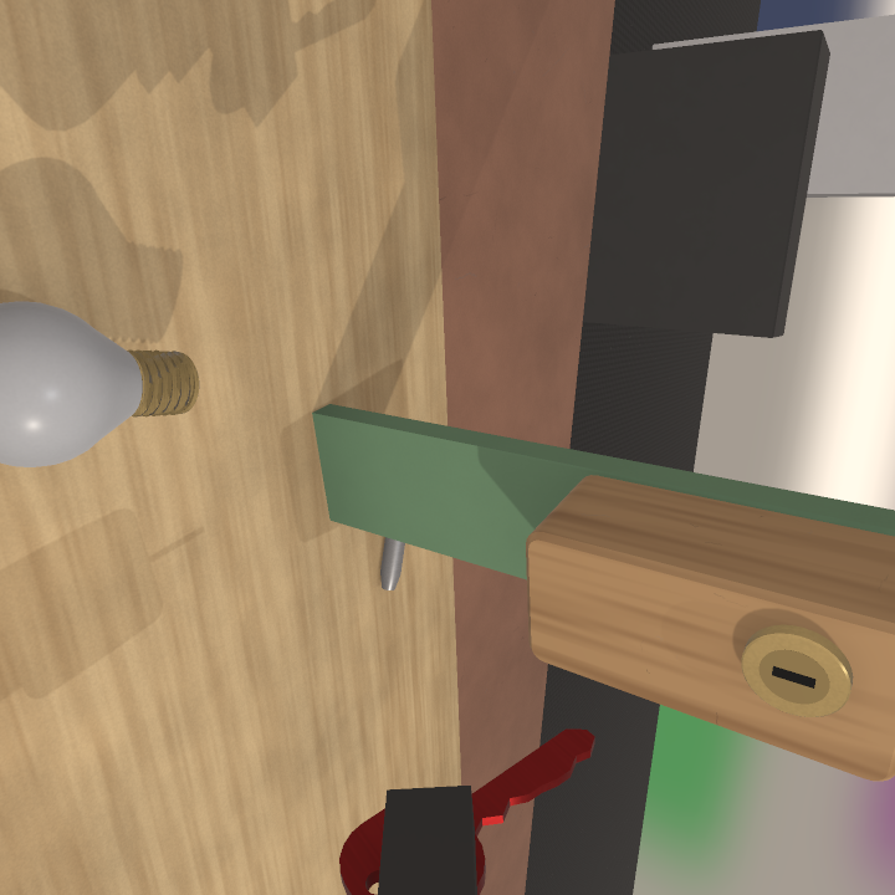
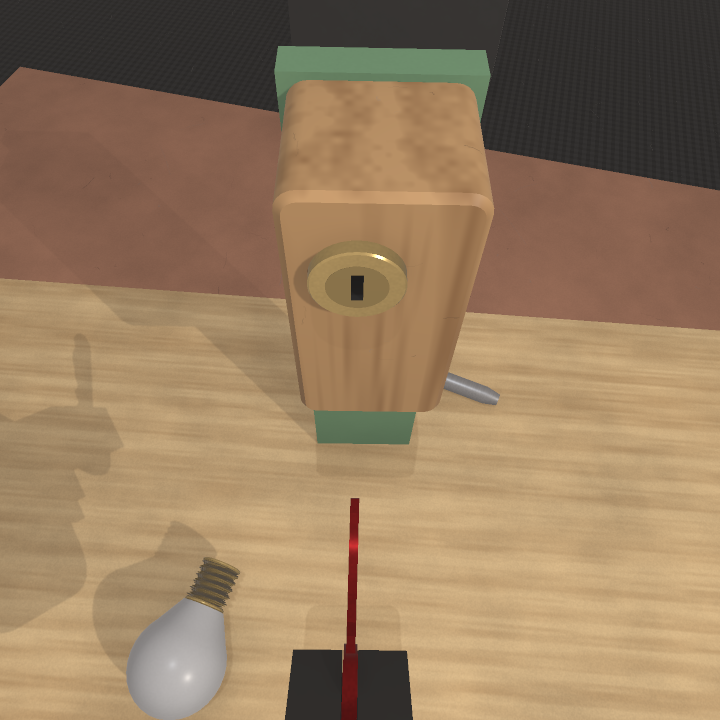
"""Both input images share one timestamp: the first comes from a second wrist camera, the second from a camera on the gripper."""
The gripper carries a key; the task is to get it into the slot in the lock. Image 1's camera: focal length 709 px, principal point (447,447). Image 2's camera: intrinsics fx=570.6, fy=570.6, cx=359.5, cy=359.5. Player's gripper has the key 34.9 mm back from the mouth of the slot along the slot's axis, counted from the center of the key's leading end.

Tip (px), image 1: (590,736)
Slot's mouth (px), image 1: (793,677)
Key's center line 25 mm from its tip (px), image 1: (492,806)
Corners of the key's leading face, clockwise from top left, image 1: (586,729), (595,736), (594,743), (586,736)
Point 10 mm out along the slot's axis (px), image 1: (784,708)
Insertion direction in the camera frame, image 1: [0.54, -0.39, 0.74]
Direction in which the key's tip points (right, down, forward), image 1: [0.81, -0.29, 0.52]
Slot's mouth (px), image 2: (357,288)
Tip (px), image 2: (354,498)
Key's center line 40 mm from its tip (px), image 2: (349,694)
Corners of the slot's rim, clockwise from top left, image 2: (350,275), (363,275), (363,300), (350,300)
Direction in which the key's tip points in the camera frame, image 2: [0.03, -0.98, 0.19]
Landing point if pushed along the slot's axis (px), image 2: (356,364)
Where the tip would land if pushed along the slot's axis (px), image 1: (649,632)

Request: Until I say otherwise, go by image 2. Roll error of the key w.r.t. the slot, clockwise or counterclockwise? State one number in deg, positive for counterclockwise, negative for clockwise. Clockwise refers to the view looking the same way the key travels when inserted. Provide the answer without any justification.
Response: 0

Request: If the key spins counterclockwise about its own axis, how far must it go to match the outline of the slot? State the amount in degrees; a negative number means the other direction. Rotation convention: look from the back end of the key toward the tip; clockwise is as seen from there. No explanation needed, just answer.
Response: 0

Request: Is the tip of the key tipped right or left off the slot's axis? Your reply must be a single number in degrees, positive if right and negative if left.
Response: 1

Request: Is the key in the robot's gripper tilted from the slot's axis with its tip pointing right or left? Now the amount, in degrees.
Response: Right, 1°

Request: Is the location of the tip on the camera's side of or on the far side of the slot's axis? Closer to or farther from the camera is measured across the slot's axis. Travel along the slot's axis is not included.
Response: Far side

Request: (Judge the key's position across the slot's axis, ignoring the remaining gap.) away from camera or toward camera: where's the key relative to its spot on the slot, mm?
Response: away from camera, 30.8 mm

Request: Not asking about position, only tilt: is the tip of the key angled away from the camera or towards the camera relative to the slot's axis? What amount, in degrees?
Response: Towards, 21°

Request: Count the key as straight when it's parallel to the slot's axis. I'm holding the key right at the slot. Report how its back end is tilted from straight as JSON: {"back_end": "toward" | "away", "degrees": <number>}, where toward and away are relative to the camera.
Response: {"back_end": "away", "degrees": 21}

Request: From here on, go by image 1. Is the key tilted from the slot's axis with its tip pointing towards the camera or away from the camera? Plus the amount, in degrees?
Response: Towards, 4°

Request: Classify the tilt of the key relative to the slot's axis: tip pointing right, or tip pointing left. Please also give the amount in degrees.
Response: Right, 20°

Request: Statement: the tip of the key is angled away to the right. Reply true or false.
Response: true
